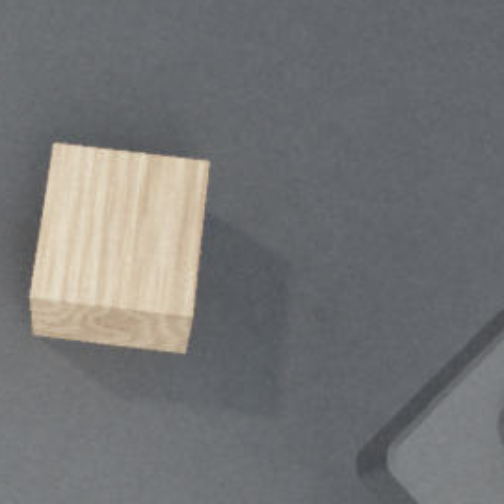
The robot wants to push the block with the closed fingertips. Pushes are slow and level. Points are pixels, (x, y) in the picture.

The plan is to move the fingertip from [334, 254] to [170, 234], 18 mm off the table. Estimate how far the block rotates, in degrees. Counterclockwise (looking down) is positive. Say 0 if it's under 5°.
9
